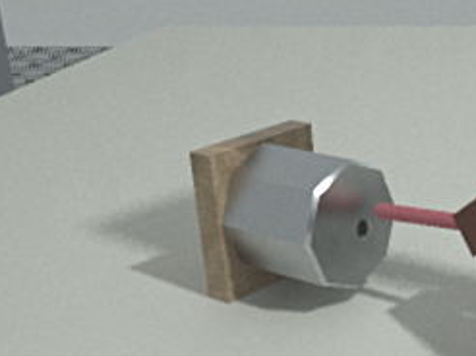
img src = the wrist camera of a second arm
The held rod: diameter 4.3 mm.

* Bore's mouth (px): (363, 228)
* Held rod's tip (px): (376, 210)
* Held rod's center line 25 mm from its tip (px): (449, 220)
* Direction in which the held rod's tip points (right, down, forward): [-0.78, -0.18, 0.60]
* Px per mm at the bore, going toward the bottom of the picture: 3.7
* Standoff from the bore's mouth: 3.0 mm
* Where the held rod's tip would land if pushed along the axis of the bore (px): (367, 208)
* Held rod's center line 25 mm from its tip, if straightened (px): (450, 226)
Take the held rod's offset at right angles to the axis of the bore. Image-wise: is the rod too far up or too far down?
Too far up
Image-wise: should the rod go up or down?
Down
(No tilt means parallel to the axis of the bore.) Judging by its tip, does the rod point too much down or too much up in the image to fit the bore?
down
